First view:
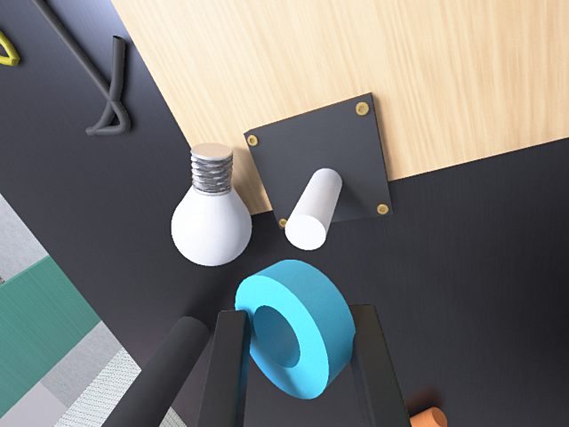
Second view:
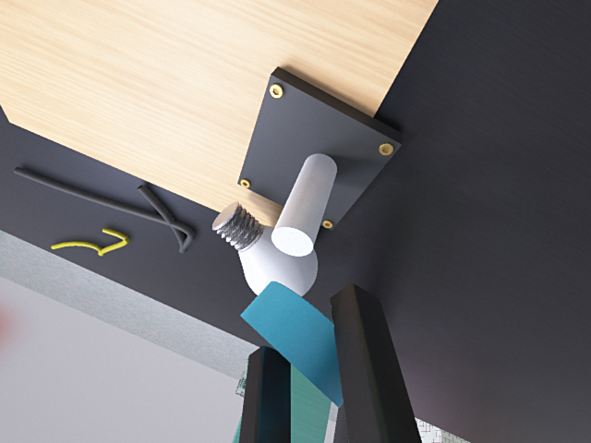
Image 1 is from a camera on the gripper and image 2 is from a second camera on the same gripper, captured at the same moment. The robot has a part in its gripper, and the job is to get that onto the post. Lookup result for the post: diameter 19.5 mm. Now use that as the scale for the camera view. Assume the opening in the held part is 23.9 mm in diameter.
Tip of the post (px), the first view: [305, 232]
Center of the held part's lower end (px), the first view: [304, 314]
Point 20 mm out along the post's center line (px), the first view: [293, 259]
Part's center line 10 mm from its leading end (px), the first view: [288, 326]
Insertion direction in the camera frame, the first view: [0.30, -0.49, 0.82]
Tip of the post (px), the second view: [291, 242]
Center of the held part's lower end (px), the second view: [315, 321]
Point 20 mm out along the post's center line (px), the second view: [277, 278]
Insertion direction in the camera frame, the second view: [0.28, -0.70, 0.66]
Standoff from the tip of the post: 30.8 mm
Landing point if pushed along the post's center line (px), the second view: [331, 259]
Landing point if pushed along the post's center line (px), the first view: [319, 265]
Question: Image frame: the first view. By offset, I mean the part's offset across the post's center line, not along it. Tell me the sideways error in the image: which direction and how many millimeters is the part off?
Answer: Right, 11.7 mm
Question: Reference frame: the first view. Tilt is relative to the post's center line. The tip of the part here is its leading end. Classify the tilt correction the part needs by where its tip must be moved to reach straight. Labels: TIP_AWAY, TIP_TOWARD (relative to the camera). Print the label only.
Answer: TIP_TOWARD
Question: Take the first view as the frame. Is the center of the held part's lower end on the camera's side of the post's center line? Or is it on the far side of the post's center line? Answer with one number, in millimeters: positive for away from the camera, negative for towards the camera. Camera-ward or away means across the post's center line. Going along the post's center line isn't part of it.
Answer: 15.6
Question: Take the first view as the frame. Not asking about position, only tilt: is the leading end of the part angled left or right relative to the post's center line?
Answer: Right
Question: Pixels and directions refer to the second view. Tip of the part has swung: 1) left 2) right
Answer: 2
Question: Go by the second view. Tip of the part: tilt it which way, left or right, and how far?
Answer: 22° to the left
